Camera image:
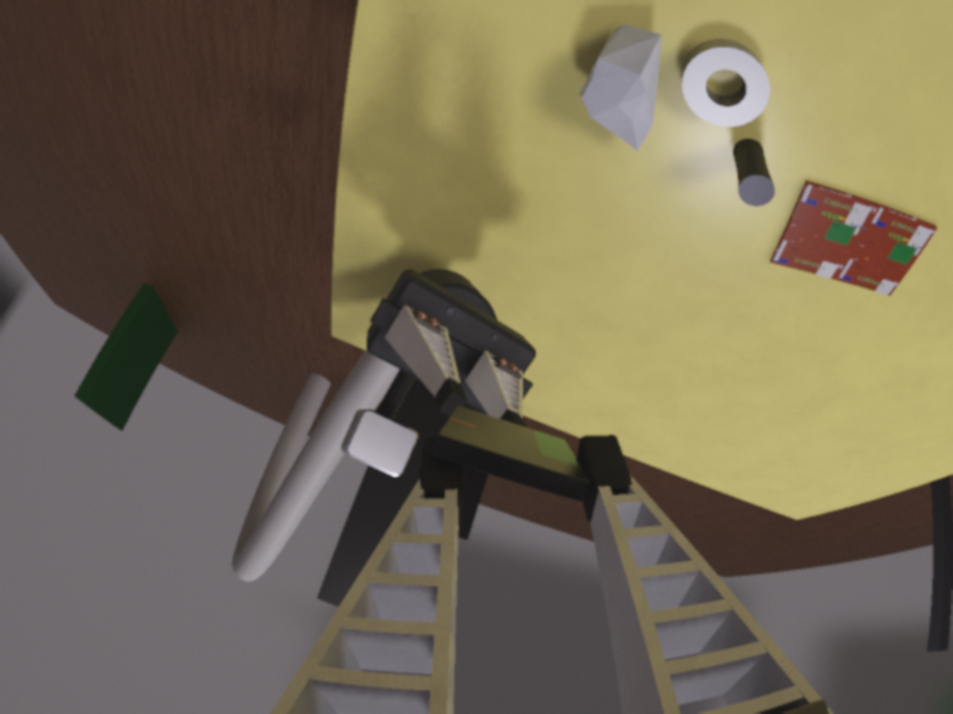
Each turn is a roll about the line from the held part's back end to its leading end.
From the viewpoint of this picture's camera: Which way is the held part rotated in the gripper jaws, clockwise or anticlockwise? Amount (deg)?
clockwise, 18°
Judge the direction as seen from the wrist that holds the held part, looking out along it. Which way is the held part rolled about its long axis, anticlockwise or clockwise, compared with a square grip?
clockwise
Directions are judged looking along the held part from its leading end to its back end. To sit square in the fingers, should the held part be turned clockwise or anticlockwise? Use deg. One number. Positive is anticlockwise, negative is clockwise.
-18
